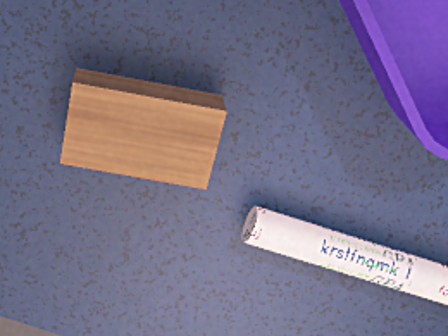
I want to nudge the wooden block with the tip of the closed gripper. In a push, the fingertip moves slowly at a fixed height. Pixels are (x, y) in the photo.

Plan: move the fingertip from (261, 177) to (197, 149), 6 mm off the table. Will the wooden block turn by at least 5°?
No.
